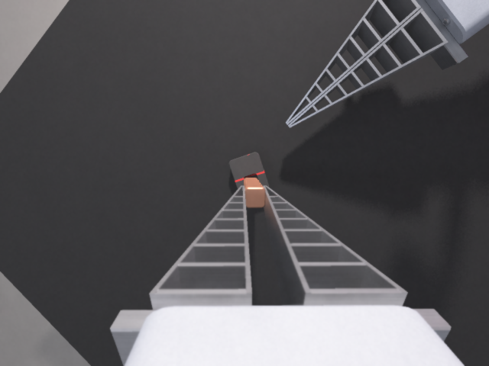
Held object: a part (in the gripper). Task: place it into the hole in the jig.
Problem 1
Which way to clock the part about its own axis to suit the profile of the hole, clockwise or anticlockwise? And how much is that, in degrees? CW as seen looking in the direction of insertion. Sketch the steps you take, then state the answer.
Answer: Across its tip, its midline runs from (244, 184) to (256, 184)
Matched to the hole, that would run from (244, 186) to (256, 182)
So it's rolled about 19° clockwise
So: 19 deg anticlockwise

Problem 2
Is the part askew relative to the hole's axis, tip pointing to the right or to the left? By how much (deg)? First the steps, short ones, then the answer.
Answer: Tip at (250, 184)
50 mm back along its center line: (253, 192)
If it were straight, that would be at (246, 193)
The difference has a component of 6.9 px to the right
At about 1.23 px/mm, that's 6.9 / 1.23 = 5.6 mm
Its back end leans asin(5.6 / 50) = 6° that way, so its tip points to the left
So: 6 deg left

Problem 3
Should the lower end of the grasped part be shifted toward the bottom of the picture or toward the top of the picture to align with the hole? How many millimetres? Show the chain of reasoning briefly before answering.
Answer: Tip at (250, 184), hole at (251, 181)
Gap along the axis ≈ 9.4 mm
Pushed straight in, it lands at (251, 183)
Its miss has a component of 1.9 px toward the bottom of the picture
Scale that way ≈ 0.9 px/mm
Offset = 1.9 / 0.9 = 2.1 mm
So: 2.1 mm up

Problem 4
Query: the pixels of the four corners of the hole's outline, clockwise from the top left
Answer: (242, 177), (256, 172), (260, 186), (247, 190)

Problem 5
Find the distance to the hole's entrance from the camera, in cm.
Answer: 22.2 cm

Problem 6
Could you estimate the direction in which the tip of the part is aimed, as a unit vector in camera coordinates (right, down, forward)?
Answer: [0.00, -0.16, 0.99]
